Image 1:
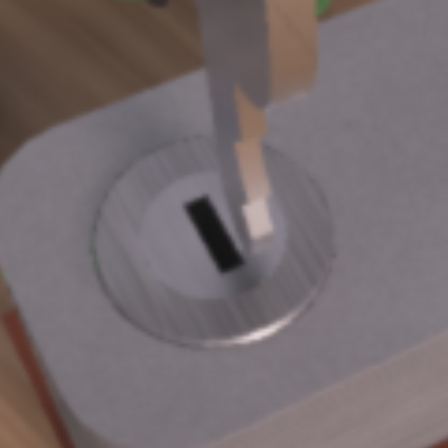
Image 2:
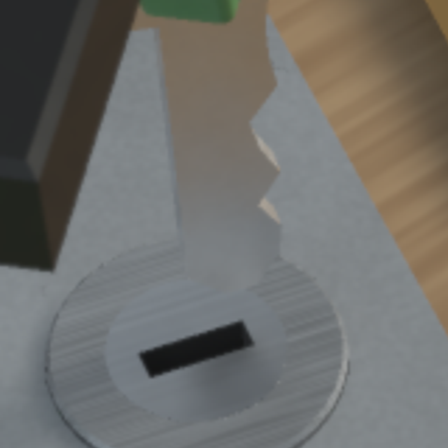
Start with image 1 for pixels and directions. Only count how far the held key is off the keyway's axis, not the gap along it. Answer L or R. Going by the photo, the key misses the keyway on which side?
R

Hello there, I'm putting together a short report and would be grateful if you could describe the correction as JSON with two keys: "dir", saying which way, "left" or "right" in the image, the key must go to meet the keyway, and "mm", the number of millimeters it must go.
{"dir": "left", "mm": 3.5}

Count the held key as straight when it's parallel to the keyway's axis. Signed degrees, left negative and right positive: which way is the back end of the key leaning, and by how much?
-2°

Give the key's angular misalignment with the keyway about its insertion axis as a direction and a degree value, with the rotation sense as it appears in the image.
clockwise 4 deg

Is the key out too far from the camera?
No

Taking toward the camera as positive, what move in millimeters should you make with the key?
-3.1 mm

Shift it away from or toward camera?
Away

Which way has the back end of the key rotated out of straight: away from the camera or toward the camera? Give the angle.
Away from the camera, 2°
